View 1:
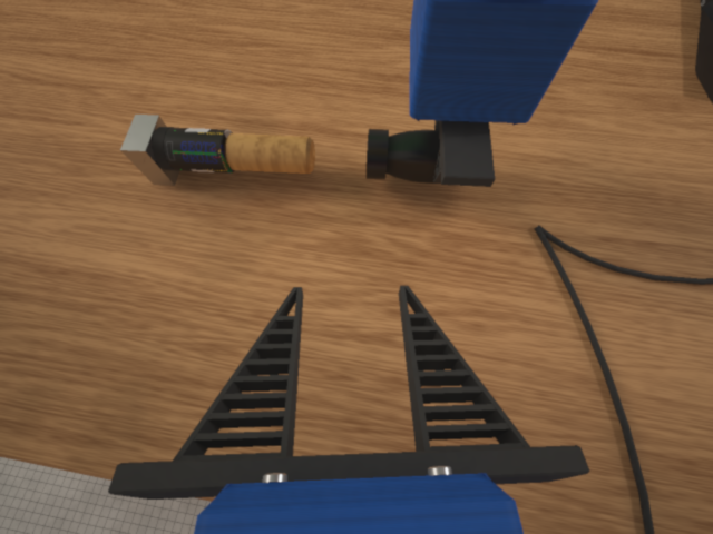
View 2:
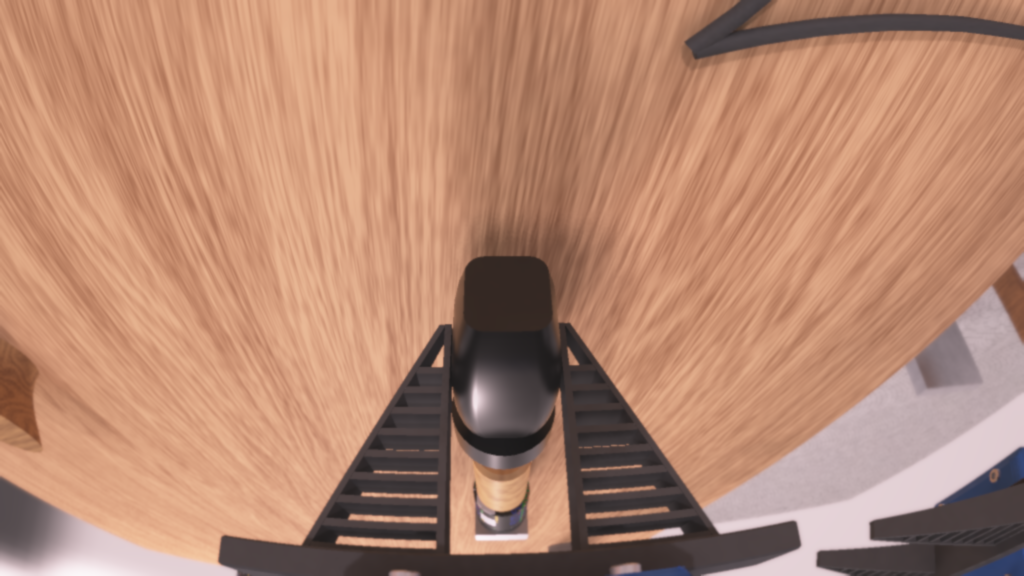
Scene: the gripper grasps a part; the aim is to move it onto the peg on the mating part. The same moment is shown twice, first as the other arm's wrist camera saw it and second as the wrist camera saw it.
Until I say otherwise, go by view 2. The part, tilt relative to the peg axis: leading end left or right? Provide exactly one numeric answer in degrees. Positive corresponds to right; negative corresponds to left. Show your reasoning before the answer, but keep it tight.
Leading end at (503, 423)
50 mm back along its center line: (506, 334)
If it were straight, that would be at (505, 334)
The difference has a component of 0.9 px right
At about 4.6 px/mm, that's 0.9 / 4.6 = 0.2 mm
Its tail end leans asin(0.2 / 50) = 0° that way
Answer: 0

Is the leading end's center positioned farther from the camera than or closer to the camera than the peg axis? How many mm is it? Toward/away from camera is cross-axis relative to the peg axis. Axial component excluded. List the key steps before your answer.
View 2: leading end at (503, 423), peg at (502, 451)
View 1: leading end at (367, 154), peg at (312, 155)
Let g be the gap along the axis, d the offset away from view 2's camera, and s the offset to the right in view 2
s ≈ 0.1 mm
In view 2 it looks 8.4 mm out along the axis: 0.34 g + 0.94 d = 8.4
In view 1 it looks 33.1 mm out along the axis: 0.98 g + 0.14 d - 0.12 s = 33.1
Solving: g = 34.3 mm, d = -3.5 mm
Answer: Closer, 3.5 mm

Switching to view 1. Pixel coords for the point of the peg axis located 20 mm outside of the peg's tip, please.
(344, 157)

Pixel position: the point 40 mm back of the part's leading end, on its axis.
(433, 157)

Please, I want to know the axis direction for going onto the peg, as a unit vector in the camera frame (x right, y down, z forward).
[-1.00, -0.06, 0.04]

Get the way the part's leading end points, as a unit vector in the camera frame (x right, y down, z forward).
[-1.00, -0.06, 0.04]

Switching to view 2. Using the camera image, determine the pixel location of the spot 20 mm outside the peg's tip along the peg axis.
(502, 430)

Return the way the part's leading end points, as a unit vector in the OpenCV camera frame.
[-0.04, 0.61, 0.79]

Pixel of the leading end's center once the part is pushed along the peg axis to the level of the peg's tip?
(502, 460)

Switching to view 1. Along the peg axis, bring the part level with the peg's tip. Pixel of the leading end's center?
(311, 151)

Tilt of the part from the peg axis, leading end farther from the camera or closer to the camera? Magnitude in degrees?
0°
